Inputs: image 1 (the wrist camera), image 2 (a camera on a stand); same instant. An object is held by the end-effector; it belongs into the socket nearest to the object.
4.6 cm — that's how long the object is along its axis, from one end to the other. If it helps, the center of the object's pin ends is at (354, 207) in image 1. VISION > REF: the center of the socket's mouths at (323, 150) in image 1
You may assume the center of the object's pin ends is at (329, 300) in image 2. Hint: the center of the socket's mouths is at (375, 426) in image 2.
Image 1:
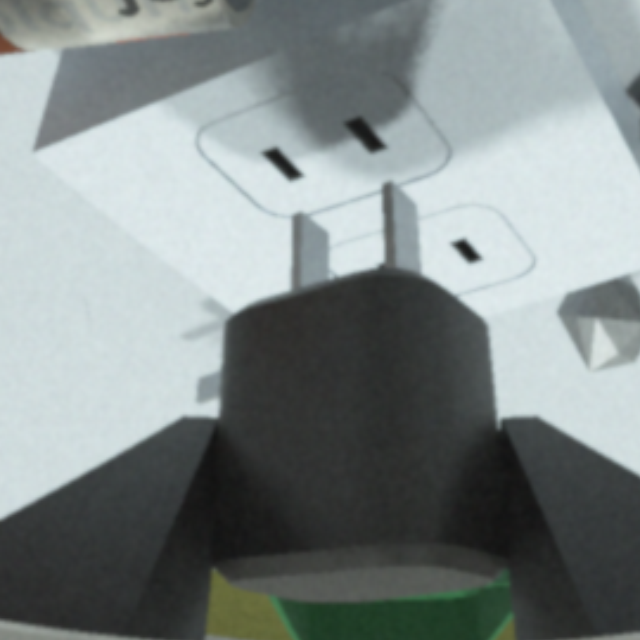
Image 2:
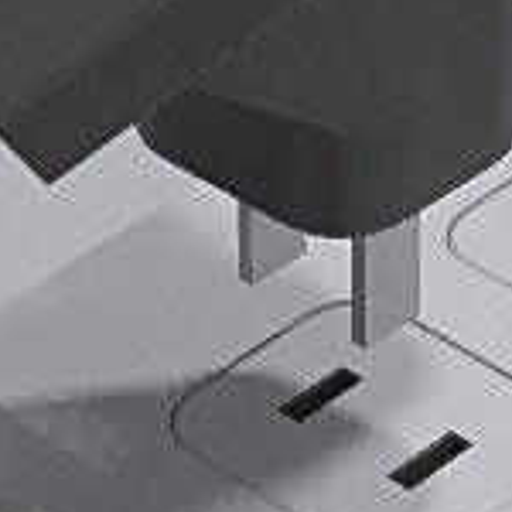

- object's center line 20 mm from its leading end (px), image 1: (357, 356)
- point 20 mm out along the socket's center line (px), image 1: (320, 280)
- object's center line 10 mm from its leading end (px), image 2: (327, 198)
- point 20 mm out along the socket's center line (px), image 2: (359, 230)
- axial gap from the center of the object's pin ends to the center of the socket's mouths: 10.6 mm
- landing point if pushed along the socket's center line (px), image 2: (337, 402)
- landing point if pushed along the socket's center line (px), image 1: (354, 140)
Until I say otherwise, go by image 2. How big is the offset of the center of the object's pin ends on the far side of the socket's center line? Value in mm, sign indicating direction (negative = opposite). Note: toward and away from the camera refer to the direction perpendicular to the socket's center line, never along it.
+3.5
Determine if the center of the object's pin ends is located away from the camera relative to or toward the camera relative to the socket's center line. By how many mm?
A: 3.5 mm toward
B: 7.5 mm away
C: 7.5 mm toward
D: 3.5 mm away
D
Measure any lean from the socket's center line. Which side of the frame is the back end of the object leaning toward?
Right
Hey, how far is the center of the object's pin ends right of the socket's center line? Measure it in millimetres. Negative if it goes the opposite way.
-2.9
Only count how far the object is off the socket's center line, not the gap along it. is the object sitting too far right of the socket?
no
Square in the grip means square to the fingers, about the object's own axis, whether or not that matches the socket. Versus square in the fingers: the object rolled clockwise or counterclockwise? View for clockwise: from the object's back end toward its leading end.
counterclockwise
